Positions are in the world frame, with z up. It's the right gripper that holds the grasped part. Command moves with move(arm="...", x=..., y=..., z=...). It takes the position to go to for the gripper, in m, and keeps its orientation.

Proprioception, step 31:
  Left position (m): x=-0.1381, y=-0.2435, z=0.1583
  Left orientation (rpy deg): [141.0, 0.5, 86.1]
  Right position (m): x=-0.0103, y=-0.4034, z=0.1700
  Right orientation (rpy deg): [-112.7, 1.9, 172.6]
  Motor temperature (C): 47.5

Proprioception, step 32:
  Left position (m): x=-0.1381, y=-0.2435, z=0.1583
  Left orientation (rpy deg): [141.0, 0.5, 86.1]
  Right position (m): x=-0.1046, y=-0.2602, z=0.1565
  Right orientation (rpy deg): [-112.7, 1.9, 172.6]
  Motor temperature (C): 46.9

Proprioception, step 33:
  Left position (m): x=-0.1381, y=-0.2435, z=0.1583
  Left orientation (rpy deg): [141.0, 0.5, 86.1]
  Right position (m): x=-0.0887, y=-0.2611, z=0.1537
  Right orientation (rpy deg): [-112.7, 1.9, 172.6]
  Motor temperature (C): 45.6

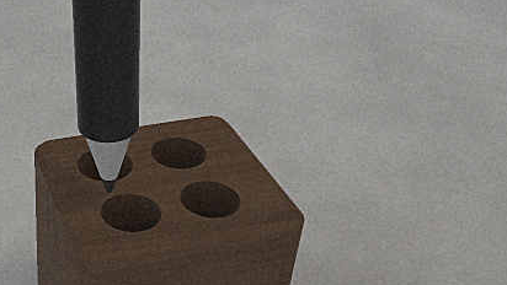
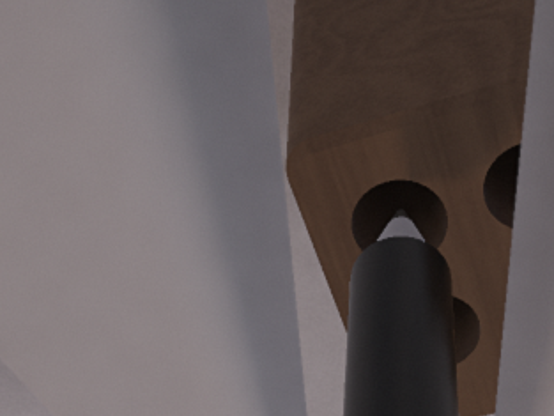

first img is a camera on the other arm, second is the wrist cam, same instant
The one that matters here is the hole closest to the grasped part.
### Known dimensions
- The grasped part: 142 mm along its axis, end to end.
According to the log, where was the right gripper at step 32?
x=-0.1046, y=-0.2602, z=0.1565

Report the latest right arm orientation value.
[-112.7, 1.9, 172.6]

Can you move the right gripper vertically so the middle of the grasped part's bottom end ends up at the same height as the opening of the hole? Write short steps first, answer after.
Now at x=-0.0887, y=-0.2611, z=0.1537
Move by x=0.0000, y=0.0000, z=-0.0062
x: -0.0887 + 0.0000 = -0.0887
y: -0.2611 + 0.0000 = -0.2611
z: 0.1537 - 0.0062 = 0.1475
=> move(arm="right", x=-0.0887, y=-0.2611, z=0.1475)
